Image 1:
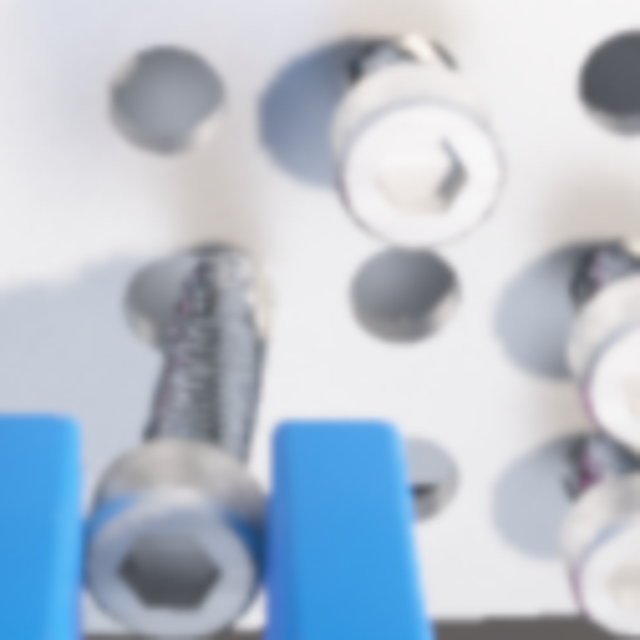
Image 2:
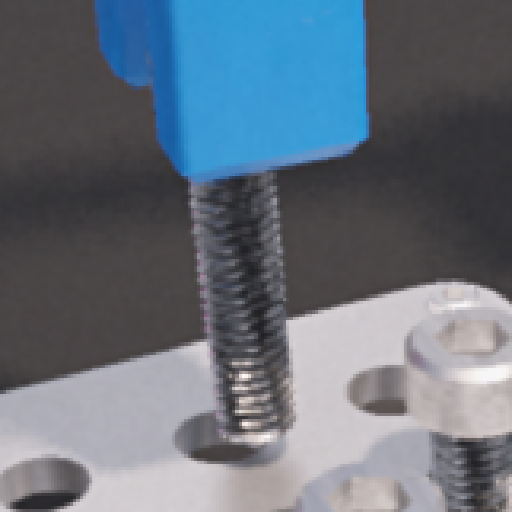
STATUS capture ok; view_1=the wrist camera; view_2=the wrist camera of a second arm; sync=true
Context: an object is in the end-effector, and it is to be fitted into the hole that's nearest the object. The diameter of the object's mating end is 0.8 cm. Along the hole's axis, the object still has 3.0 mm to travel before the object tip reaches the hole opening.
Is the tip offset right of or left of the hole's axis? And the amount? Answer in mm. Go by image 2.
right, 3.6 mm

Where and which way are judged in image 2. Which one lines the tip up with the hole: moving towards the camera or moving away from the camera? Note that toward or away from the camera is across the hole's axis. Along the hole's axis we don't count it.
away

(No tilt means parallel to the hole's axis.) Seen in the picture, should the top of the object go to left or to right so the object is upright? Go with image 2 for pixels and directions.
right

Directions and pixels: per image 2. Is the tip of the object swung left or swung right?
It's swung right.

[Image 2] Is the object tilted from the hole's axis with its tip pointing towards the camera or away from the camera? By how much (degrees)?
towards, 6°

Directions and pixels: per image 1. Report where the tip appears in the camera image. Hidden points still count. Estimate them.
[229, 295]

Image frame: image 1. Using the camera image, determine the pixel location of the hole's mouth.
[180, 305]

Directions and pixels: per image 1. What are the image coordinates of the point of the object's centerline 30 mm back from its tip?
[184, 500]

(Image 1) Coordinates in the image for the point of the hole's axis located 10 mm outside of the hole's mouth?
[179, 366]

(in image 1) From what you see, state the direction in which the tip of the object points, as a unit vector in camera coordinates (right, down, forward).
[0.12, -0.58, 0.80]

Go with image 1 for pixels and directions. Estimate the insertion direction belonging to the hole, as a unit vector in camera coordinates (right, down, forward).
[0.01, -0.58, 0.81]

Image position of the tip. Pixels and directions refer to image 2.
[257, 425]

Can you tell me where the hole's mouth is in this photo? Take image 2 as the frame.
[221, 436]

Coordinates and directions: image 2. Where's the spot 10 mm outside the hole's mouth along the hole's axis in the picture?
[214, 349]

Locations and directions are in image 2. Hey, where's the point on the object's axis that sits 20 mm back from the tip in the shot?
[236, 232]

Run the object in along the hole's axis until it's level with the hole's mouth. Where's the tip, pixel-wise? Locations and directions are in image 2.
[258, 451]

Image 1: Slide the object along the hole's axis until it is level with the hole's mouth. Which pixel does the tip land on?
[228, 277]

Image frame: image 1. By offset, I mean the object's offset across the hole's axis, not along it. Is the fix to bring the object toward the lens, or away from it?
Away from the lens, 2.6 mm.

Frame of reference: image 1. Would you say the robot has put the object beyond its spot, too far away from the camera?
No

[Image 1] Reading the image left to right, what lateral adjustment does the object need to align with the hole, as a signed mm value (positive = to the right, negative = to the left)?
-3.9 mm

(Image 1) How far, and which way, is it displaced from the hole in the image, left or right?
3.9 mm right
